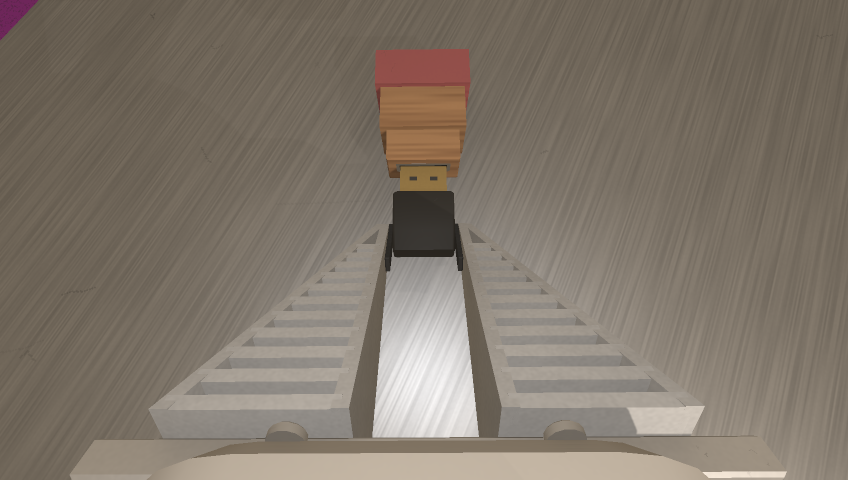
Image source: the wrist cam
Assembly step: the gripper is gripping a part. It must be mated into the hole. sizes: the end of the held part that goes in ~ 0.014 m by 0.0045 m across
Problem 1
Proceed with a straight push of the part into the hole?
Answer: Yes. It's lined up and straight, so slide it straight in.
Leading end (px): [423, 169]
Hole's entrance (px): [423, 169]
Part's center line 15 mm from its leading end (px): [423, 214]
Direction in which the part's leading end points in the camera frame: [0.00, -0.95, 0.31]

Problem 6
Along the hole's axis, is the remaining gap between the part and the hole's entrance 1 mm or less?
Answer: Yes
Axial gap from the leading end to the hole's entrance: 0 mm
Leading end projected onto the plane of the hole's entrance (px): [423, 168]
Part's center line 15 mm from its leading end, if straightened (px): [423, 214]
